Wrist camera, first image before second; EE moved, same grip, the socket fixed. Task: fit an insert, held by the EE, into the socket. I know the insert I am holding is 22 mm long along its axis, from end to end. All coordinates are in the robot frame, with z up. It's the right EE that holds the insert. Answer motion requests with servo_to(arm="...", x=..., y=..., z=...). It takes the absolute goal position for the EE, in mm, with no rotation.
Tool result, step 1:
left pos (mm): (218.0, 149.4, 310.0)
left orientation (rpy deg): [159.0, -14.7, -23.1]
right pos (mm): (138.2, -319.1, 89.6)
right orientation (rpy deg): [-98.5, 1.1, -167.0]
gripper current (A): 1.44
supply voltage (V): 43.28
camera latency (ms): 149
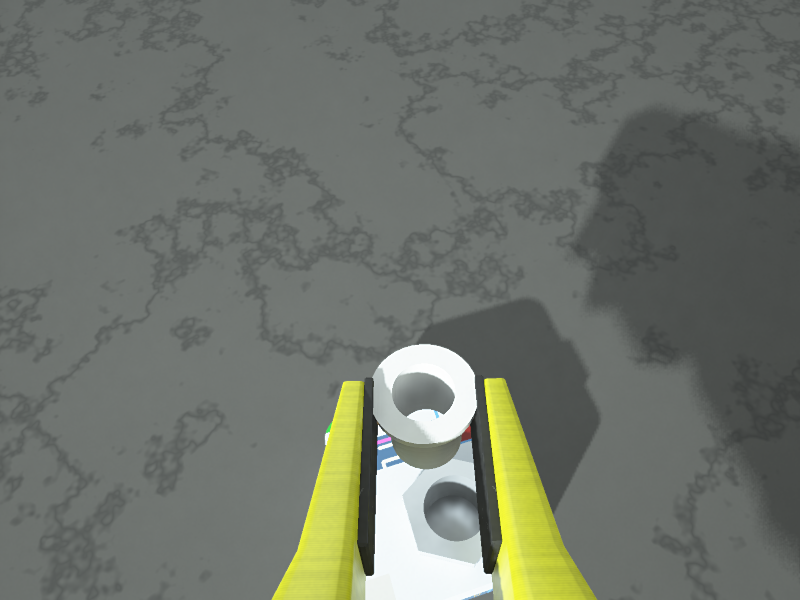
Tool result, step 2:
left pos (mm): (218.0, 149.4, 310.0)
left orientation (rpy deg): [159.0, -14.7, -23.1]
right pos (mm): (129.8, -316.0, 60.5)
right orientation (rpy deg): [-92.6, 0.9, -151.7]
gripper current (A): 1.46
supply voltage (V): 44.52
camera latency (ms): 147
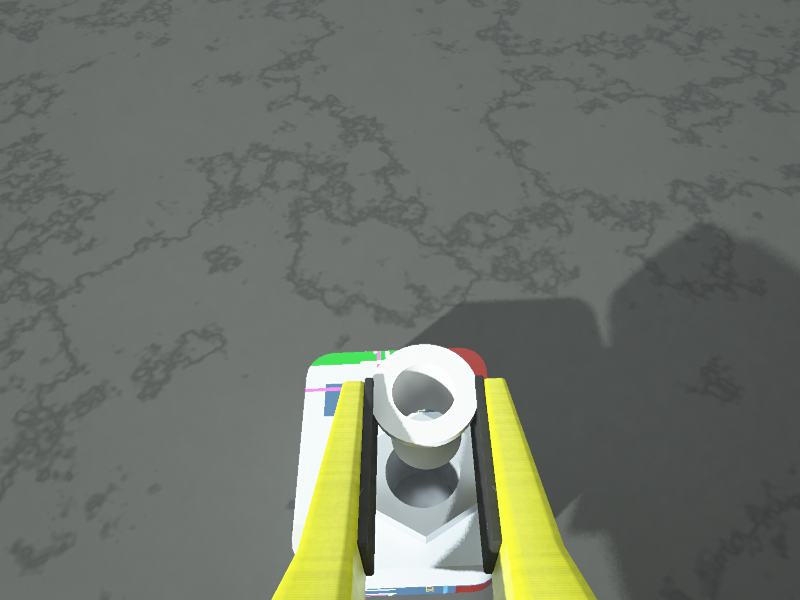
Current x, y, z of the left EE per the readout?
(218.0, 149.4, 310.0)
